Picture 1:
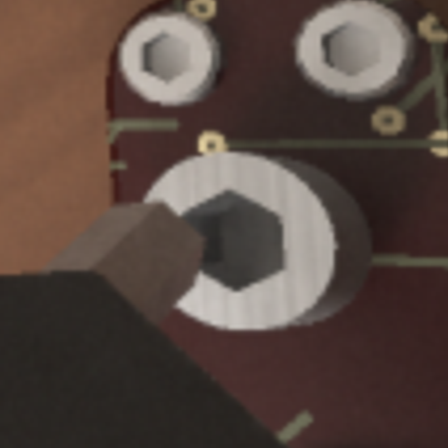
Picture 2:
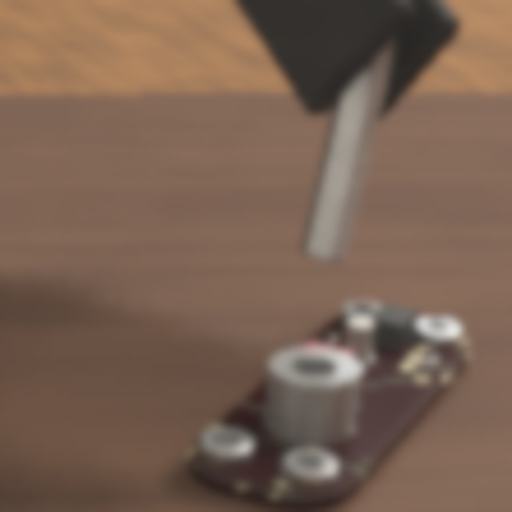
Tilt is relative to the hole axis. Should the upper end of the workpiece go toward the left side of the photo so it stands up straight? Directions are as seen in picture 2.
Yes
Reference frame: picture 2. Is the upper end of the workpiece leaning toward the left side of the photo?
No
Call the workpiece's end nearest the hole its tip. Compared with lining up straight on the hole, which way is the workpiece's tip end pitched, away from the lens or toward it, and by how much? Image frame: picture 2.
Toward the lens, 19°
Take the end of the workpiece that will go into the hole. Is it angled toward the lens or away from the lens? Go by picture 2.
Toward the lens
